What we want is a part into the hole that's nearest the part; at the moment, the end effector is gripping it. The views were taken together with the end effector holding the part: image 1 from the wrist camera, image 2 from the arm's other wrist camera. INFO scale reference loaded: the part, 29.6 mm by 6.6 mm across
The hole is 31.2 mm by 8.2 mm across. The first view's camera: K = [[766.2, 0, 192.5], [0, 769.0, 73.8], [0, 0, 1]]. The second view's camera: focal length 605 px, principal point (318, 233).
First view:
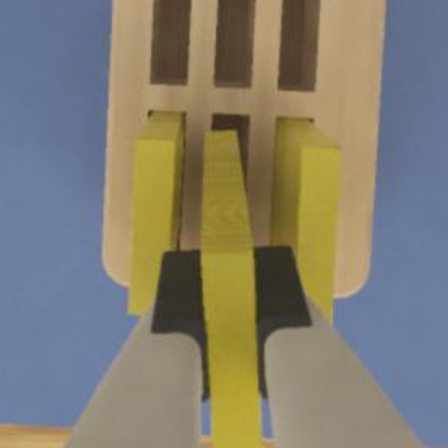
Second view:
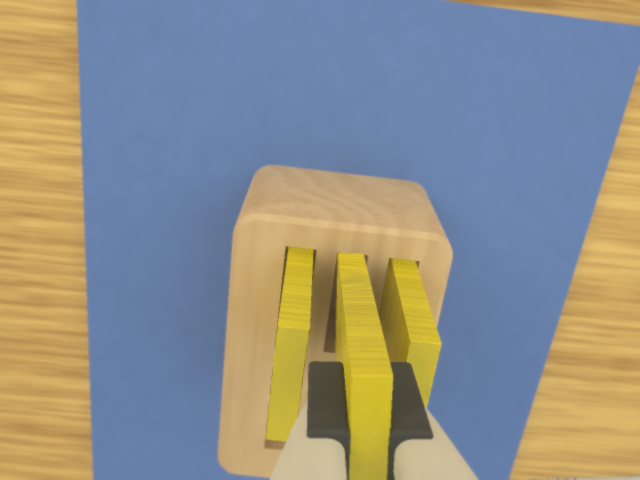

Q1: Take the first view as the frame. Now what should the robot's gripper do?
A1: Swing the part's back end 7° up in the image, pivoting on its tip. Turn it 6° clockwise, as seen from its back end. Move the part 0.8 mm right and 2.0 mm up in the image. Then slide it straight in.
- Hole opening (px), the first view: (227, 186)
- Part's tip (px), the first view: (224, 199)
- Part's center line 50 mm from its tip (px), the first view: (230, 312)
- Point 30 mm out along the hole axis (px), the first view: (232, 220)
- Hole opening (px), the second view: (344, 305)
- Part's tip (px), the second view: (348, 305)
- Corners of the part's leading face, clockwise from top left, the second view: (337, 252), (363, 252), (359, 356), (335, 356)
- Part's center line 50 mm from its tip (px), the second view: (362, 410)
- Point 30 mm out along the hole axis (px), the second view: (348, 371)
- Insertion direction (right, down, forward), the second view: [0.01, -0.39, 0.92]
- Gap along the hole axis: 3.6 mm
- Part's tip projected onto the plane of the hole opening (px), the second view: (348, 299)
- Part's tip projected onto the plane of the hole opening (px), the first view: (223, 195)
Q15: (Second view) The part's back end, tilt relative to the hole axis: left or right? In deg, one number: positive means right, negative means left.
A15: 1
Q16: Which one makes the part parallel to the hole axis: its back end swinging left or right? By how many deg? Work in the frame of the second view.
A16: Left, 1°
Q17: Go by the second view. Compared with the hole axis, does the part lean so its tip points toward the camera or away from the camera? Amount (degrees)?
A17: Away, 7°
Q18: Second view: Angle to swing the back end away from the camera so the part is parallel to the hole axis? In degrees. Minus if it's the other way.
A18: 7
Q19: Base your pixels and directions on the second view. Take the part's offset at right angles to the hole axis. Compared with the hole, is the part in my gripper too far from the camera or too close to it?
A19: It's too close to the camera.
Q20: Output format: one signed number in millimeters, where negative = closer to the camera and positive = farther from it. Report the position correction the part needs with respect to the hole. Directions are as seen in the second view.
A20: 1.9
